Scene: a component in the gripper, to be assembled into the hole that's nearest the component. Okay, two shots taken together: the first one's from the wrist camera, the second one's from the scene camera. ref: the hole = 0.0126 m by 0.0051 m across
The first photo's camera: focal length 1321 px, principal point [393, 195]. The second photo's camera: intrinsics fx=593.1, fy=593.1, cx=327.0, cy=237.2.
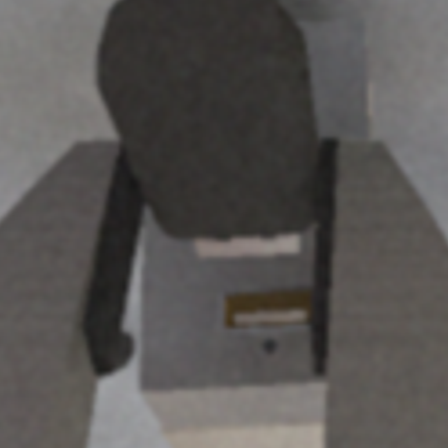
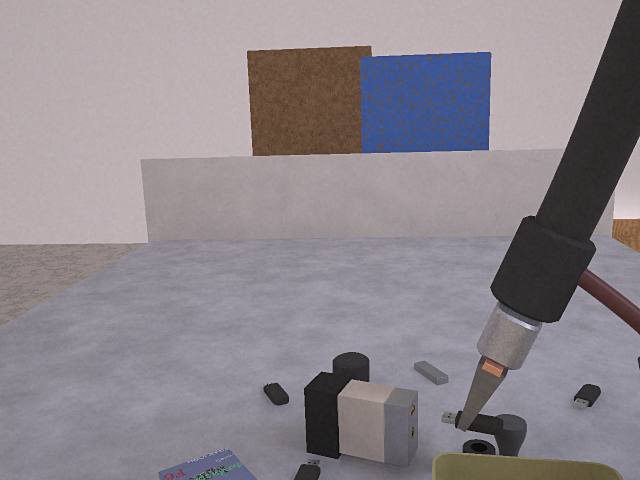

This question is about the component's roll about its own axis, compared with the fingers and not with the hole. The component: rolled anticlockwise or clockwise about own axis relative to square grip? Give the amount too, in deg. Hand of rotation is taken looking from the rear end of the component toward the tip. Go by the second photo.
Anticlockwise, 3 degrees

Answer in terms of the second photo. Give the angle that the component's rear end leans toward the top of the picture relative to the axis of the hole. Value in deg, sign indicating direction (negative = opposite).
0

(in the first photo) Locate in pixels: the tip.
[249, 238]

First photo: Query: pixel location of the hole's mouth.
[269, 309]

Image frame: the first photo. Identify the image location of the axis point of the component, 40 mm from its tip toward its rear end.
[206, 80]

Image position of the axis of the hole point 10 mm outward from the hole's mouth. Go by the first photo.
[262, 285]

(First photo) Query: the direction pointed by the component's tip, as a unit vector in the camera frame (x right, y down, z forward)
[0.00, 0.39, 0.92]

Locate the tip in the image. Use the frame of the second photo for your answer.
[443, 416]

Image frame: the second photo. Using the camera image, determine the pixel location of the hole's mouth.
[412, 411]

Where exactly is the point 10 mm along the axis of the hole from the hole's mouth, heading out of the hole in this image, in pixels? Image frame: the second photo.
[423, 413]

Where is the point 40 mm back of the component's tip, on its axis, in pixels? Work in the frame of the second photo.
[490, 425]

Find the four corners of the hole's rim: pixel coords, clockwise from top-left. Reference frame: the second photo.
[414, 405], [414, 410], [410, 417], [410, 411]

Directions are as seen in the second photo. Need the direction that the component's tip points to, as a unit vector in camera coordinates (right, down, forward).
[-0.91, -0.06, 0.40]

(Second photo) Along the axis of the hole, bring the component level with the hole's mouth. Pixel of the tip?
[412, 411]

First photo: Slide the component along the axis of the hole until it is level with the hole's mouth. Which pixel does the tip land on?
[269, 308]
